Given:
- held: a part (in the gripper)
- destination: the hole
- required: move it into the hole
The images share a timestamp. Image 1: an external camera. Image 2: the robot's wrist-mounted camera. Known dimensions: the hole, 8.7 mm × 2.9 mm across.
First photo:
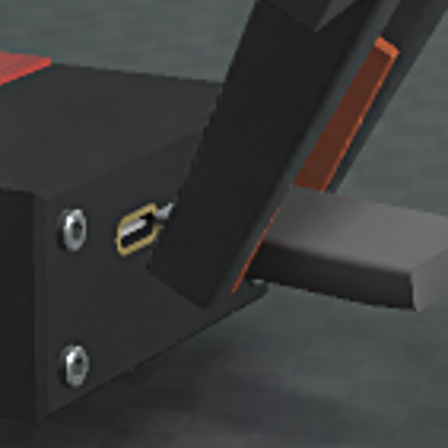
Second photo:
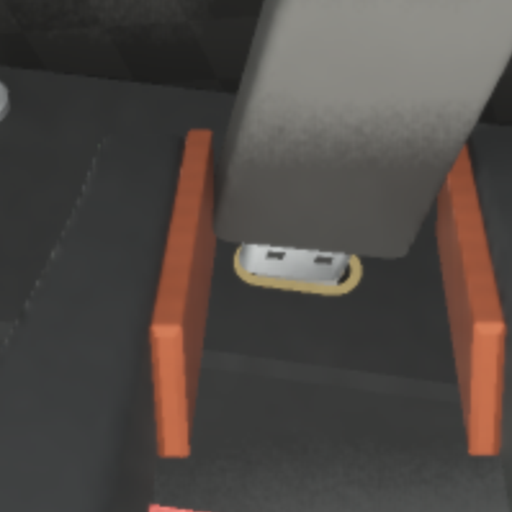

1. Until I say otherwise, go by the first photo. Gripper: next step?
Swing the part's tail end 3.6 degrees up in the image and 12.1 degrees away from the camera, pivoting on its tip. Roll it 9.2 degrees clockwise, as seen from its tail end. Move the part 2.8 mm down in the image and 0.9 mm away from the camera. Then guide it straight in.
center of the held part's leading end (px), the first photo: (175, 210)
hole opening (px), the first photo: (137, 229)
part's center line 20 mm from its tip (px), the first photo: (311, 239)
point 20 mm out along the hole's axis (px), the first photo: (291, 250)
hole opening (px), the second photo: (297, 265)
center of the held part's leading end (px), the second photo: (291, 264)
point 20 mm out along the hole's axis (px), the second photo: (291, 118)
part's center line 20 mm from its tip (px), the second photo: (348, 120)
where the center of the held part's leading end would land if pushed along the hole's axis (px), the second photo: (292, 297)
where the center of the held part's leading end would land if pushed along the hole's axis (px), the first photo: (137, 205)
